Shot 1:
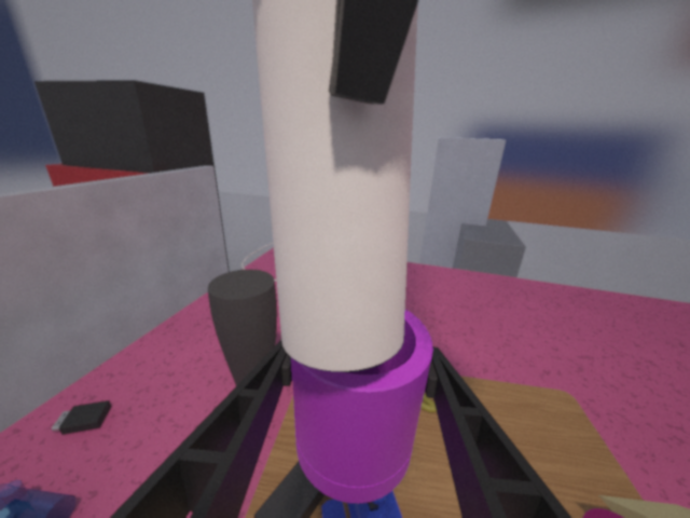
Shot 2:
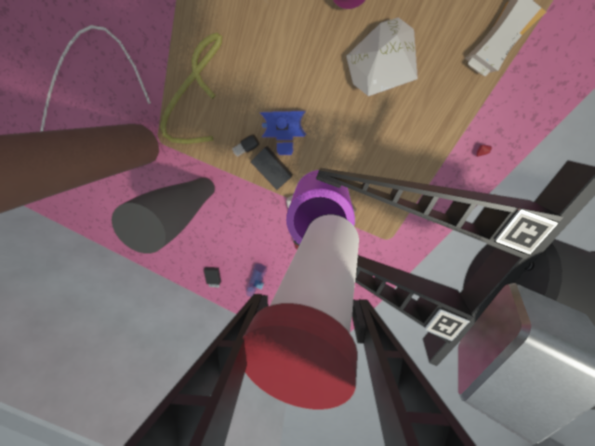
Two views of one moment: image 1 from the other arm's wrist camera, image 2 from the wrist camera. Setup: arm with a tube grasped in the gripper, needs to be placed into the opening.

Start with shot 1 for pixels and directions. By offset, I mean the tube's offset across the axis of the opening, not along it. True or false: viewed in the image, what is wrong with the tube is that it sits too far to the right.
False
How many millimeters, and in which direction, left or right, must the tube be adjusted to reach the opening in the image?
4 mm, right
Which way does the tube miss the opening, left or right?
left
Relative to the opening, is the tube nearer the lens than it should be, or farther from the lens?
Nearer
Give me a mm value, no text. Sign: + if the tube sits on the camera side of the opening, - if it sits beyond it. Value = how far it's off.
8
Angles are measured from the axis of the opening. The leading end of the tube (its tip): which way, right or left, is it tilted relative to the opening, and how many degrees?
Right, 3°
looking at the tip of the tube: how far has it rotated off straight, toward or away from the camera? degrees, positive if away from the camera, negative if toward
-8°
